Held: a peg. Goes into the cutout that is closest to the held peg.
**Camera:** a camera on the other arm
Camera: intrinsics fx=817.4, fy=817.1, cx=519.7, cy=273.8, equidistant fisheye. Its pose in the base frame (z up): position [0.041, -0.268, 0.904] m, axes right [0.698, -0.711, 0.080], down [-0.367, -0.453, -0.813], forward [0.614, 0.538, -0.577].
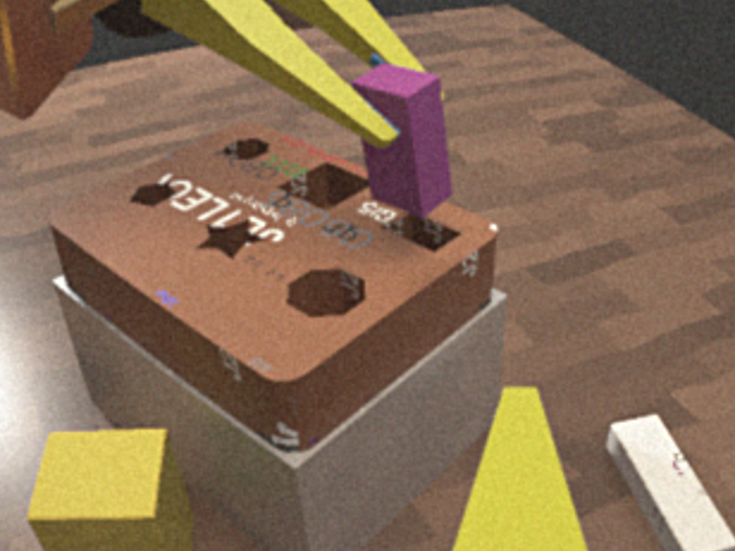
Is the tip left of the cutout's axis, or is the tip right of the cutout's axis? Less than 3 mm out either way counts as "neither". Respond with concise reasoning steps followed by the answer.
Tip at (412, 197), cutout at (423, 228)
Gap along the axis ≈ 16.5 mm
Pushed straight in, it lands at (411, 241)
Its miss has a component of 11.2 px left
Scale that way ≈ 3.01 px/mm
Offset = 11.2 / 3.01 = 3.7 mm
=> left
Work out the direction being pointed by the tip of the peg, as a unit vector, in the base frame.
[0.14, -0.03, -0.99]
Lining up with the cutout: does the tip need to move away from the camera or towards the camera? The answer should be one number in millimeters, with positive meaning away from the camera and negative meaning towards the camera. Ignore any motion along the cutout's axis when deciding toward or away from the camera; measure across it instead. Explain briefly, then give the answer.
Tip at (412, 197), cutout at (423, 228)
Gap along the axis ≈ 16.5 mm
Pushed straight in, it lands at (411, 241)
Its miss has a component of 12.5 px towards the camera
Scale that way ≈ 1.64 px/mm
Offset = 12.5 / 1.64 = 7.6 mm
=> 7.6
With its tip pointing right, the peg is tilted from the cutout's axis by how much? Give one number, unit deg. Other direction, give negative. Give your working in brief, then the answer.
Tip at (412, 197)
30 mm back along its center line: (400, 114)
If it were straight, that would be at (413, 111)
The difference has a component of 13.2 px left
At about 3.36 px/mm, that's 13.2 / 3.36 = 3.9 mm
Its rear end leans asin(3.9 / 30) = 7° that way, so its tip points right
=> 7
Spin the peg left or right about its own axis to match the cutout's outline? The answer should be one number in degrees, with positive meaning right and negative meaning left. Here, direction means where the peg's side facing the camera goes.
0
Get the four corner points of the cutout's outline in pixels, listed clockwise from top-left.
(383, 226), (412, 208), (462, 231), (434, 250)
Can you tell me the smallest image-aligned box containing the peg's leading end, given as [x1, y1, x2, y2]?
[373, 178, 451, 218]
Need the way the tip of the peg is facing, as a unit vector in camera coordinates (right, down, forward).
[0.04, 0.77, 0.64]
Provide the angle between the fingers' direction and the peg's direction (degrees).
60°
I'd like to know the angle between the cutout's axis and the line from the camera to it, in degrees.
58°
